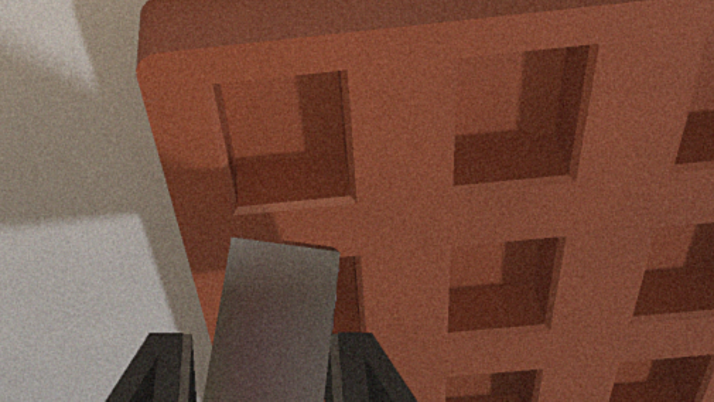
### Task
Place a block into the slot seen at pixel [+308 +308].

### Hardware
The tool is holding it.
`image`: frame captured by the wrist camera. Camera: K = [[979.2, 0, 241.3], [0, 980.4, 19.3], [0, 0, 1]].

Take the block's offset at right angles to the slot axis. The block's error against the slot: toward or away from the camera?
Toward

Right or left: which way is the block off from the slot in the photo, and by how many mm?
Left, 3 mm

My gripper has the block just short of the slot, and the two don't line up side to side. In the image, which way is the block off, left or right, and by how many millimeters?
Left, 3 mm

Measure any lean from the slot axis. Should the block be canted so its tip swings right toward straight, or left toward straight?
Left

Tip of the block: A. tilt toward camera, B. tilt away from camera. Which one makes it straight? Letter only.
B

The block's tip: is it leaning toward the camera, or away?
toward

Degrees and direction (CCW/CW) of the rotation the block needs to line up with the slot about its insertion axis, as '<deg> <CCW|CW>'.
5 CCW

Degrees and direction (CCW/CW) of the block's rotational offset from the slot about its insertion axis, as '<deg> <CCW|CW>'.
5 CW

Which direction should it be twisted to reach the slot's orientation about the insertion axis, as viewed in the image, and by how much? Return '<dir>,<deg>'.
counterclockwise,5
